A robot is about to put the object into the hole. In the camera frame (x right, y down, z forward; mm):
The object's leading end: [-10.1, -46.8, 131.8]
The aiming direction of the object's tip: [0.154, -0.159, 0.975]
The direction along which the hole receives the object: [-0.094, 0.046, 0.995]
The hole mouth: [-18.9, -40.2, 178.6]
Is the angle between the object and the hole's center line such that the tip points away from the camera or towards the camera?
away
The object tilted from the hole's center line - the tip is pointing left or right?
right
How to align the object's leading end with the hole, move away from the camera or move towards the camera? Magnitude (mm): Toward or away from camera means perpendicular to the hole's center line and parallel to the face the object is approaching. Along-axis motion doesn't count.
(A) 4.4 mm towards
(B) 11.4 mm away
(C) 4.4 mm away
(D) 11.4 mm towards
A
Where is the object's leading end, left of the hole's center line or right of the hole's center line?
right
